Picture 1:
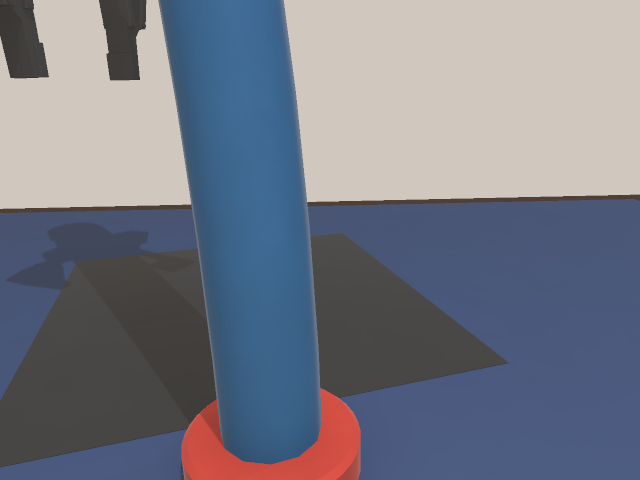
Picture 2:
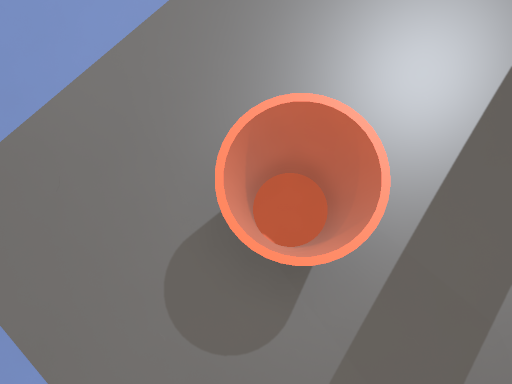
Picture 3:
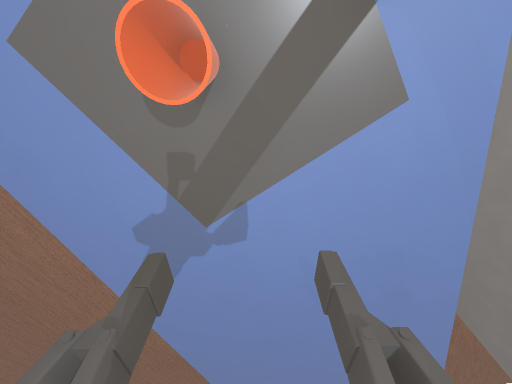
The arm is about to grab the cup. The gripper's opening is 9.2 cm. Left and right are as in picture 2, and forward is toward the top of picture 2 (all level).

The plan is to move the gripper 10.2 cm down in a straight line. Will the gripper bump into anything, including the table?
No
